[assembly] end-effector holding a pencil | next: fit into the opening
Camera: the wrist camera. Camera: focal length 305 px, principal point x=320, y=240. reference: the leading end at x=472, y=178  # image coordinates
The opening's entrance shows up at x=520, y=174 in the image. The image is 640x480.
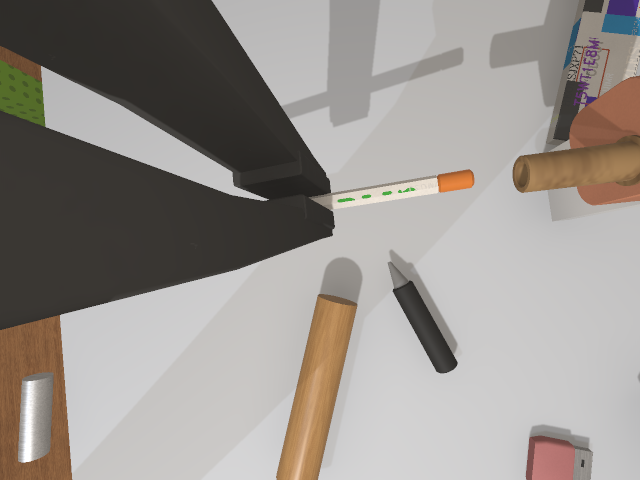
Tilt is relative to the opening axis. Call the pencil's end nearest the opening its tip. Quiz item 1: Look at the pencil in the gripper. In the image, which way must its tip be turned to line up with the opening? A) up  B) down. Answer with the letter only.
B
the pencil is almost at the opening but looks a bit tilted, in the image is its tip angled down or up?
its tip is angled up.
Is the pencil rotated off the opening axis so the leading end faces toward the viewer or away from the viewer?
toward
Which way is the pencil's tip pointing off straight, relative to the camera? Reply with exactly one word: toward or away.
toward
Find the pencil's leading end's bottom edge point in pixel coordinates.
x=473, y=185
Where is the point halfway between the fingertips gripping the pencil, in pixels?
x=305, y=207
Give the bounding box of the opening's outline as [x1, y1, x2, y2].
[514, 162, 527, 186]
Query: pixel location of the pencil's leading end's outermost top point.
x=471, y=171
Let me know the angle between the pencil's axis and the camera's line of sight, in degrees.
78°
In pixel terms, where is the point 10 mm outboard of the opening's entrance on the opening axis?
x=493, y=177
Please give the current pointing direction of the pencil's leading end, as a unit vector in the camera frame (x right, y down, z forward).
[0.96, -0.12, -0.27]
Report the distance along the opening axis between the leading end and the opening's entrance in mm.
17.9 mm
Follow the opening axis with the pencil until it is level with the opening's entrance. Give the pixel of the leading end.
x=521, y=172
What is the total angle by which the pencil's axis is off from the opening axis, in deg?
7°
